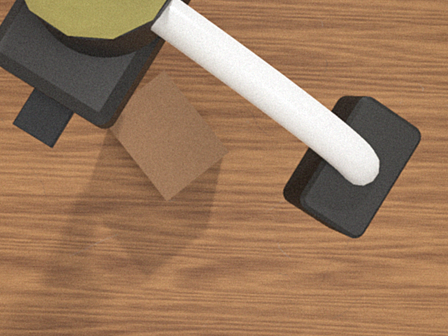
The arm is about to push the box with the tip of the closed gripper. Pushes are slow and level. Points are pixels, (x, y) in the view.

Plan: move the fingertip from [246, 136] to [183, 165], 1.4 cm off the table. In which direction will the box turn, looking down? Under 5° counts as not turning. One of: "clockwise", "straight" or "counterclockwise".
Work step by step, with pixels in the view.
In the view, it goes mostly left.
The center of mass is at [165, 138].
The push's line passes below the center of mass.
Pushing left, below the center of mass, turns it clockwise.
Answer: clockwise
